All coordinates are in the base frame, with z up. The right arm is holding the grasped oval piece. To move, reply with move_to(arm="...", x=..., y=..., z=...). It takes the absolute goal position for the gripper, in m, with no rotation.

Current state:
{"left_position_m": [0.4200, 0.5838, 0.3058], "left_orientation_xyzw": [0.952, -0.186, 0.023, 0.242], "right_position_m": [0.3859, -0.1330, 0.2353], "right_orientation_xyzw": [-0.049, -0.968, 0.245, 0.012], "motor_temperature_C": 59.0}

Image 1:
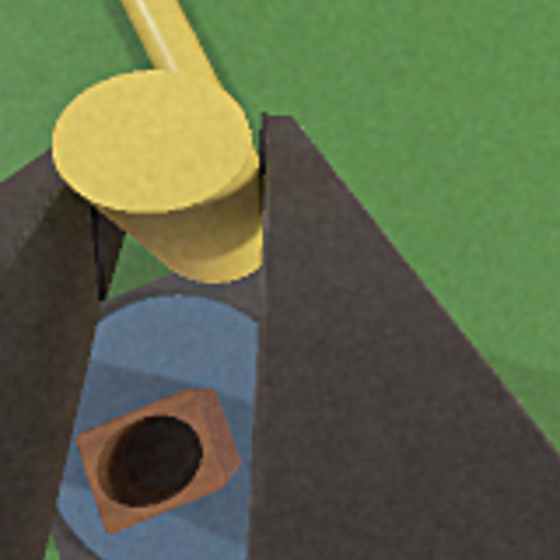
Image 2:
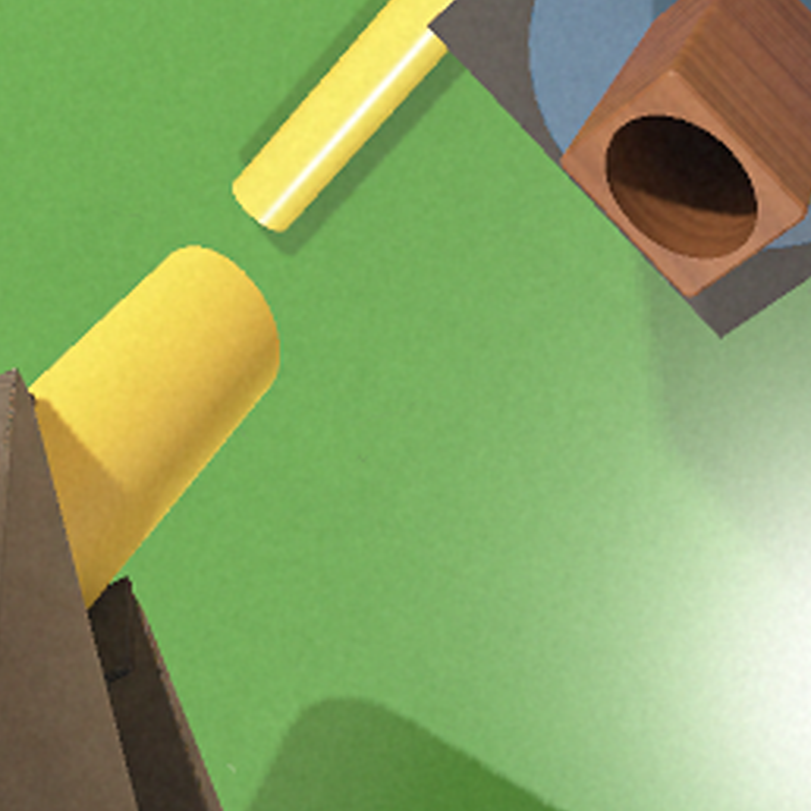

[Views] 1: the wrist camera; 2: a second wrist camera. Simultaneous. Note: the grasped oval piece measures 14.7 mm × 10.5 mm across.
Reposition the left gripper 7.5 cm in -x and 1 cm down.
move_to(arm="left", x=0.3450, y=0.5838, z=0.2958)
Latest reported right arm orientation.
[-0.049, -0.968, 0.245, 0.012]
